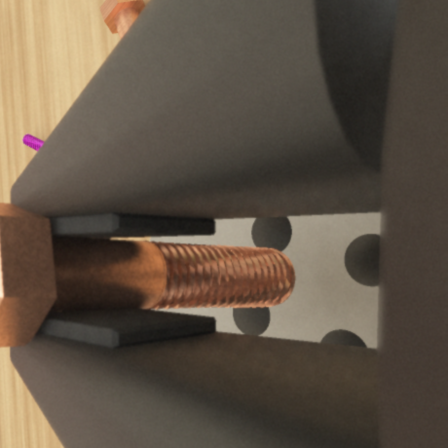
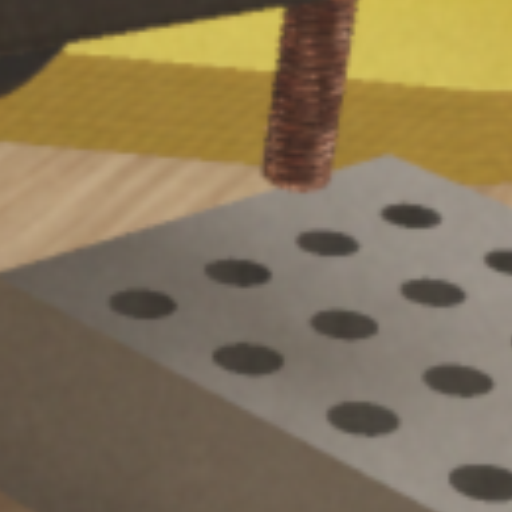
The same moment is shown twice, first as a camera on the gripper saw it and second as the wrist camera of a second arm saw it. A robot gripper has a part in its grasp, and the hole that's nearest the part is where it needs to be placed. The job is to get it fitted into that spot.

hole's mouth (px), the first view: (371, 260)
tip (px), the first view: (271, 277)
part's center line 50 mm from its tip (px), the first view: (1, 272)
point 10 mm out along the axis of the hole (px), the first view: (344, 260)
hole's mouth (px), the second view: (248, 359)
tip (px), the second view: (295, 177)
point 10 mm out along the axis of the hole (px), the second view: (254, 295)
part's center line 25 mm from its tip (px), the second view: (320, 3)
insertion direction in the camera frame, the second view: [-0.09, 0.85, 0.52]
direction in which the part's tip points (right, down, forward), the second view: [-0.13, 0.81, 0.57]
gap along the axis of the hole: 28 mm
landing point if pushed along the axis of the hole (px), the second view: (277, 358)
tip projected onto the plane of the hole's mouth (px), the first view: (354, 273)
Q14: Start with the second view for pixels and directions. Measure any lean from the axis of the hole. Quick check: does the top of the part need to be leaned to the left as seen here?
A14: Yes.
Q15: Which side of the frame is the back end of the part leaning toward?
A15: Right
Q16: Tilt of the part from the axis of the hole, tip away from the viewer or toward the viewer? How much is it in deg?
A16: away, 4°
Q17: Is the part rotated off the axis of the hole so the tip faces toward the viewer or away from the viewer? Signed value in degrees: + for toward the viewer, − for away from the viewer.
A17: -4
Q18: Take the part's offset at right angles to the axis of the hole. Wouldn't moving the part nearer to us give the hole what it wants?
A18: Yes
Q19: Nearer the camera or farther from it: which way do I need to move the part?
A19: Nearer the camera.
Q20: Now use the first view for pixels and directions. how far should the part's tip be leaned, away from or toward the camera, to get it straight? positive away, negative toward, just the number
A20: +4°
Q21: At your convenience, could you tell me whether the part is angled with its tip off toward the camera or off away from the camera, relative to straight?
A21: Toward
